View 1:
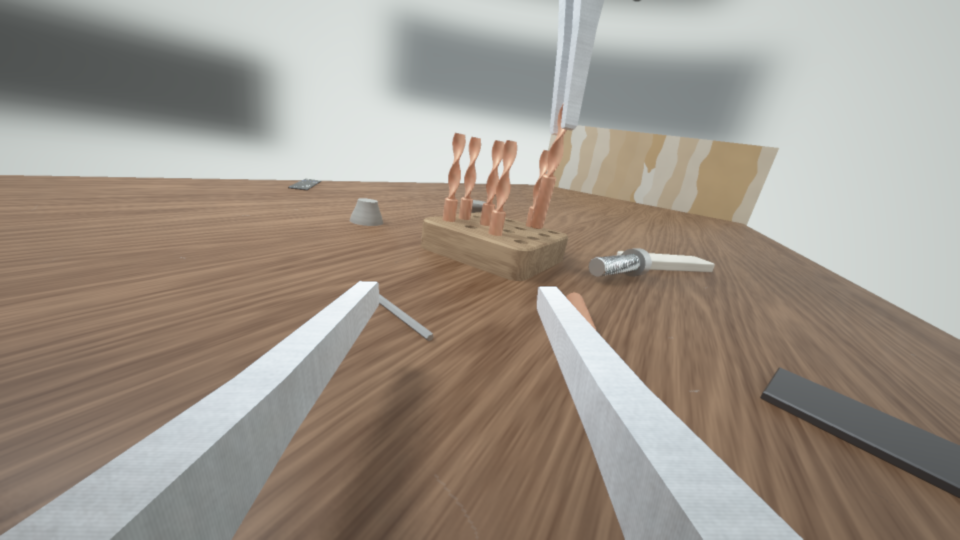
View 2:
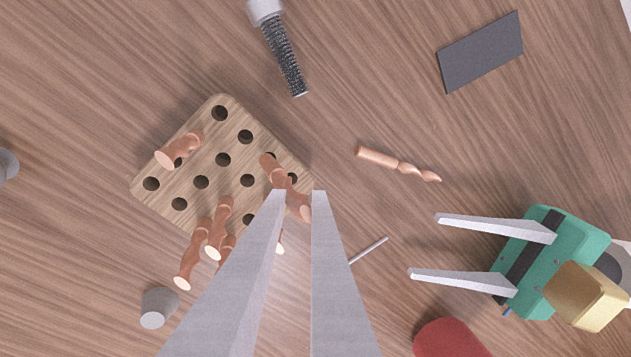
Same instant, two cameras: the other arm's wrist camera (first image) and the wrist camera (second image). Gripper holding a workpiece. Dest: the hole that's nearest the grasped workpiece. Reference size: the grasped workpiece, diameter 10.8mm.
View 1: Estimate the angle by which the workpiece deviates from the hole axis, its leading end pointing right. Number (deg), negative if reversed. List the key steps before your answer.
Leading end at (536, 227)
50 mm back along its center line: (552, 164)
If it were straight, that would be at (549, 163)
The difference has a component of 3.2 px right
At about 1.33 px/mm, that's 3.2 / 1.33 = 2.4 mm
Its tail end leans asin(2.4 / 50) = 3° that way, so its leading end points left
Answer: -3

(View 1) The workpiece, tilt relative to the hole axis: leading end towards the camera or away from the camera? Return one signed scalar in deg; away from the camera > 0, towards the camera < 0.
8

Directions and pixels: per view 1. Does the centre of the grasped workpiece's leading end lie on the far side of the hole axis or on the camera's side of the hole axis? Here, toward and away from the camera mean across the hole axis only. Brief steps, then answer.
View 1: leading end at (536, 227), hole at (533, 238)
View 2: leading end at (265, 160), hole at (269, 158)
Let g be the gap along the axis, d the offset away from view 1's camera, and s the offset to the right in view 1
s ≈ -0.1 mm
In view 1 it looks 9.3 mm out along the axis: 0.98 g + 0.2 d = 9.3
In view 2 it looks -2.5 mm across the axis (right is positive): -0.82 d + 0.57 s = -2.5
Solving: g = 8.9 mm, d = 3.0 mm
Answer: far side
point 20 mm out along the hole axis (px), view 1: (538, 214)
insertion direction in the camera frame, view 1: [-0.16, 0.93, 0.32]
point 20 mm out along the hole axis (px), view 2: (270, 165)
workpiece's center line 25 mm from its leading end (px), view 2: (273, 169)
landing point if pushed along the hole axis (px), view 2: (265, 157)
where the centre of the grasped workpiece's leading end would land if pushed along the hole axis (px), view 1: (533, 237)
